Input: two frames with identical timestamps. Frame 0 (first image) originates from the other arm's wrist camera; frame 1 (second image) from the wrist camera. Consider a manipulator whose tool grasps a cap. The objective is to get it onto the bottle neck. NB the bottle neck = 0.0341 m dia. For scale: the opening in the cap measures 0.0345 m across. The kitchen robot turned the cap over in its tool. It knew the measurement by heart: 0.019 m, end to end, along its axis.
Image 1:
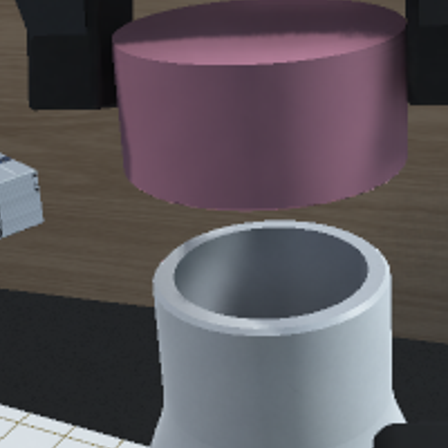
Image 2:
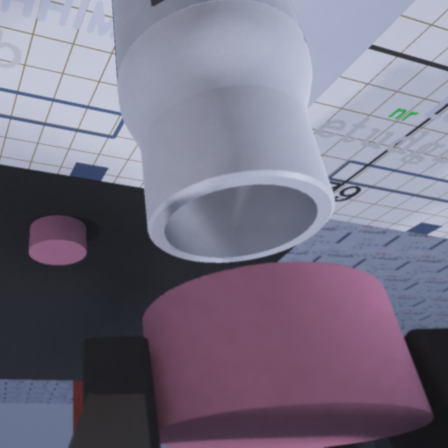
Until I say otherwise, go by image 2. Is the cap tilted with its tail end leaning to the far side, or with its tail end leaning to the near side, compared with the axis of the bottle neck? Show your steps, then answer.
If it were straight, the cap would be seen about 72° from end-on
It's seen about 70° from end-on
Its tail end leans 72 - 70 = 2° to the near side, so its leading end points to the far side
Final answer: Near side
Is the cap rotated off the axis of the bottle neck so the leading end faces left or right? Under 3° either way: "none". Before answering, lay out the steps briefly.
Leading end at (257, 313)
10 mm back along its center line: (270, 374)
If it were straight, that would be at (269, 374)
The difference has a component of 0.8 px right
At about 6.6 px/mm, that's 0.8 / 6.6 = 0.1 mm
Its tail end leans asin(0.1 / 10) = 1° that way, so its leading end points left
Final answer: none
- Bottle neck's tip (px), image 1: (270, 269)
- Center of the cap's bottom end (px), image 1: (264, 157)
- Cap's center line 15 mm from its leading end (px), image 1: (259, 52)
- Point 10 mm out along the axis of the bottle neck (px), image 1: (266, 206)
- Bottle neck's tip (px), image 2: (238, 225)
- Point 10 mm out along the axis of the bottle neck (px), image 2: (248, 274)
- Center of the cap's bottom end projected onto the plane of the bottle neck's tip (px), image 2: (239, 225)
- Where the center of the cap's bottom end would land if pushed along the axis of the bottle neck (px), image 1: (271, 268)
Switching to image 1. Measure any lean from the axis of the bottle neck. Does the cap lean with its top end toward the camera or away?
away
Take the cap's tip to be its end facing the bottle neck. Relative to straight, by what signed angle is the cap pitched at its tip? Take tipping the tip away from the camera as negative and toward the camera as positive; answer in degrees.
+2°
